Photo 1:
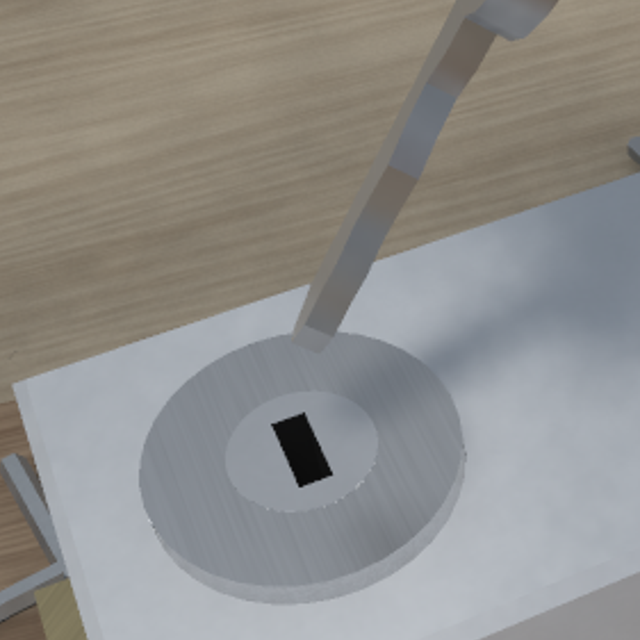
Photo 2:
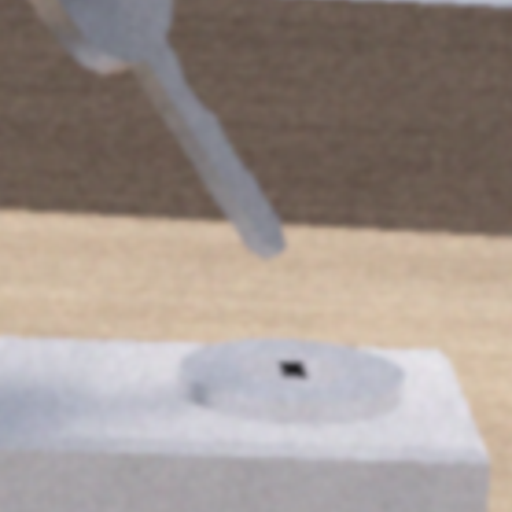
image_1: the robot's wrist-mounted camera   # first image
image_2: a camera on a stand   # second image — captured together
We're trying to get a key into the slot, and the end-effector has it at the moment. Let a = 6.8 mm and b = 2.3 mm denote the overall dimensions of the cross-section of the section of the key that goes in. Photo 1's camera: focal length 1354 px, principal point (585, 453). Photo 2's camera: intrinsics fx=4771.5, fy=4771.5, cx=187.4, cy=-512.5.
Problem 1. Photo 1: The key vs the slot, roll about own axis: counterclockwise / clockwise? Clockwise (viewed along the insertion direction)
clockwise
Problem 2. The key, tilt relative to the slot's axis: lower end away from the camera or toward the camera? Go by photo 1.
toward
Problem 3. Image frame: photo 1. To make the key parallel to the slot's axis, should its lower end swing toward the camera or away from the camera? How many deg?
away, 6 degrees
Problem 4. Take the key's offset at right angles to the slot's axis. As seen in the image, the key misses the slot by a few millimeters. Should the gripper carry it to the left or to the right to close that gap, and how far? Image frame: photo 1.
To the left, 3 mm
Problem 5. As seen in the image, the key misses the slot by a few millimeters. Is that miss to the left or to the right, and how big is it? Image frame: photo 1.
To the right, 3 mm
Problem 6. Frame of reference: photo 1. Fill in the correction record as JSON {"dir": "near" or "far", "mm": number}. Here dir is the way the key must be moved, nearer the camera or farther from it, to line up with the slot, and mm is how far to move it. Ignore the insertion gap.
{"dir": "far", "mm": 1}
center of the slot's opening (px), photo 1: (302, 449)
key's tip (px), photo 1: (306, 341)
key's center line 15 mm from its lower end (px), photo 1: (390, 181)
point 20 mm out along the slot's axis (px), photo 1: (252, 281)
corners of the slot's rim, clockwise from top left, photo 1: (271, 424), (304, 412), (333, 475), (299, 488)
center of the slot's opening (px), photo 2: (292, 369)
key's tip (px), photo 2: (277, 253)
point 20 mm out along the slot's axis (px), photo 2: (301, 204)
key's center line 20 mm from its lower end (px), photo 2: (188, 114)
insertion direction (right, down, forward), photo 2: [-0.05, 0.99, 0.09]
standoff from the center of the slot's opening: 14 mm
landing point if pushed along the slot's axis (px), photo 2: (271, 366)
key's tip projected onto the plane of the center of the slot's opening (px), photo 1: (335, 450)
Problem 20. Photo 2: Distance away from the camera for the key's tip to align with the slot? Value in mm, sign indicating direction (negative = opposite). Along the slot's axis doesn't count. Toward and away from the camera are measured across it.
-1
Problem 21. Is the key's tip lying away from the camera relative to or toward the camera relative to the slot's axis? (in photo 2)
away
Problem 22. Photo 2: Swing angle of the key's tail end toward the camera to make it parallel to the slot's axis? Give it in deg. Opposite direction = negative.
-5
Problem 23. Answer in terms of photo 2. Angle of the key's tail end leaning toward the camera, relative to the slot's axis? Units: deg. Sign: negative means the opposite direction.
5
